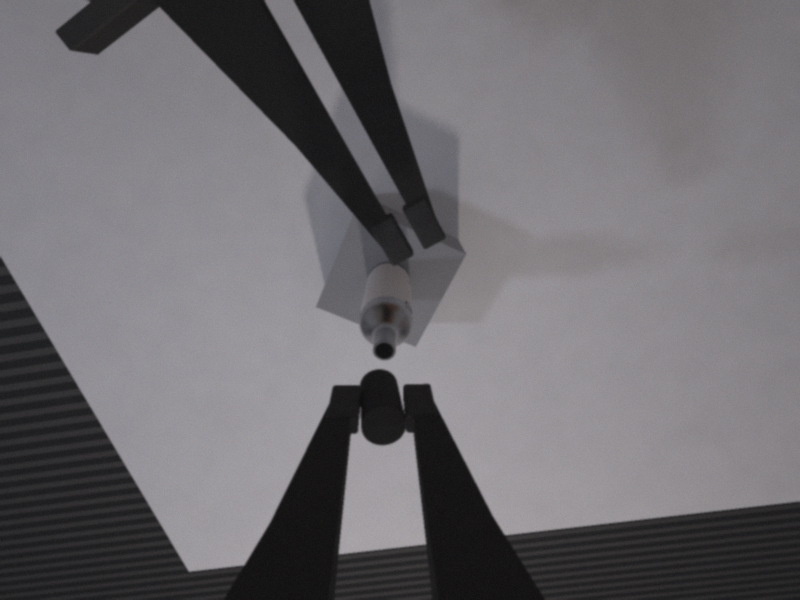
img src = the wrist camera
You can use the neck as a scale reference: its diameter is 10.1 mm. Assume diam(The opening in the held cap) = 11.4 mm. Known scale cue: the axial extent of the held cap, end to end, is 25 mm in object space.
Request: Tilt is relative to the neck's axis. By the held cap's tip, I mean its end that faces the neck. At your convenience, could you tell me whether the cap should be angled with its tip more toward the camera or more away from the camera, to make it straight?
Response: Toward
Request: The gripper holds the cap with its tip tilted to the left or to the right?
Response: The tip is tilted to the left.
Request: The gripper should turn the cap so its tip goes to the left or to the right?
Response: So the tip goes to the right.
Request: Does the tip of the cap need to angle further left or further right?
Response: Further right
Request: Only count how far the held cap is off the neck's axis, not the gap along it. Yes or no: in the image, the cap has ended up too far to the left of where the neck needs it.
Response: Yes
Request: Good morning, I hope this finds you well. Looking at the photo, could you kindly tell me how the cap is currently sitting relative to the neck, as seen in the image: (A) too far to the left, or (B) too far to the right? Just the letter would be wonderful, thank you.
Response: A
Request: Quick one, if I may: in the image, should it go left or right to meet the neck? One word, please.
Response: right
